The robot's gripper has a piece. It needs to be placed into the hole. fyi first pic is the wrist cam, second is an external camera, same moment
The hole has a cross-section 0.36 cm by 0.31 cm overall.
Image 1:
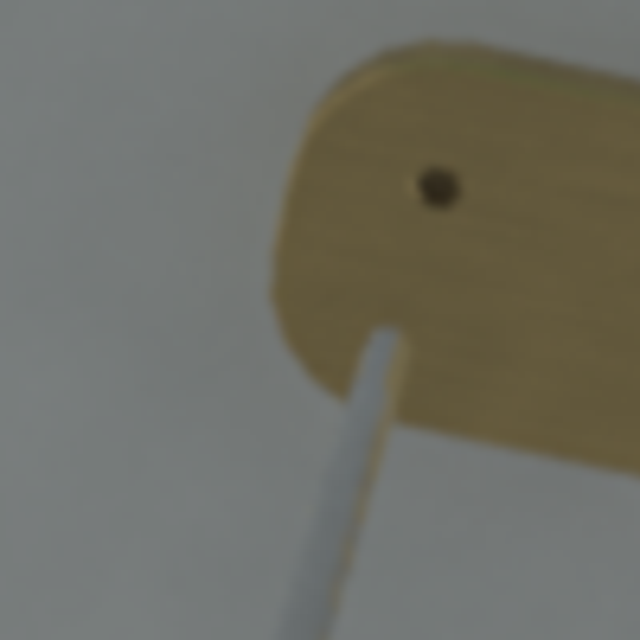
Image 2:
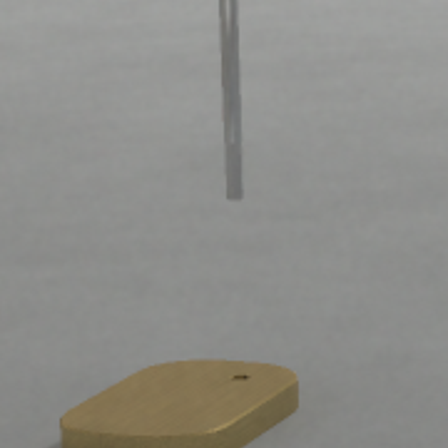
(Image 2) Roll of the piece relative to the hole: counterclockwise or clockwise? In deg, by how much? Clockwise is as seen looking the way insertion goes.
Can't tell exactly from this view: probably between 2 deg counterclockwise and 38 deg counterclockwise. A closer look or another angle would help.
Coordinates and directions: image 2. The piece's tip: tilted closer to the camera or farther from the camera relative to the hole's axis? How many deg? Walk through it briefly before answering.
If it were straight, the piece would be seen about 80° from end-on
It's seen about 81° from end-on
Its tail end leans 81 - 80 = 1° farther from the camera, so its tip points closer to the camera
=> 1 deg closer
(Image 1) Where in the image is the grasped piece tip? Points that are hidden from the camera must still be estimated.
(388, 346)
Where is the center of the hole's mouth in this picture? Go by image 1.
(438, 189)
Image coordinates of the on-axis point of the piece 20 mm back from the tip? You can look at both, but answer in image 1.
(351, 472)
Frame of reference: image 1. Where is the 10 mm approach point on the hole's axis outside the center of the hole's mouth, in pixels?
(427, 237)
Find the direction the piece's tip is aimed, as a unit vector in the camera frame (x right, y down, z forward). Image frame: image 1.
[0.02, -0.33, 0.94]
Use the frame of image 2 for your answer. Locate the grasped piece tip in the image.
(235, 199)
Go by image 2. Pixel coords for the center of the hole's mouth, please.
(240, 377)
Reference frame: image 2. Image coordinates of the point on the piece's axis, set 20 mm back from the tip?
(231, 84)
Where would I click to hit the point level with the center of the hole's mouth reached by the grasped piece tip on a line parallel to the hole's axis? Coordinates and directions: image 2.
(242, 376)
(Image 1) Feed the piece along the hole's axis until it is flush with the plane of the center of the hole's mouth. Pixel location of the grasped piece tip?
(428, 184)
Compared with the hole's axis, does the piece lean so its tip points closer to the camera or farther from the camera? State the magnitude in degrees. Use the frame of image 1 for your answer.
0 deg
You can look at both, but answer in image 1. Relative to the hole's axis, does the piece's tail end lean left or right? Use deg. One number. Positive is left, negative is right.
1
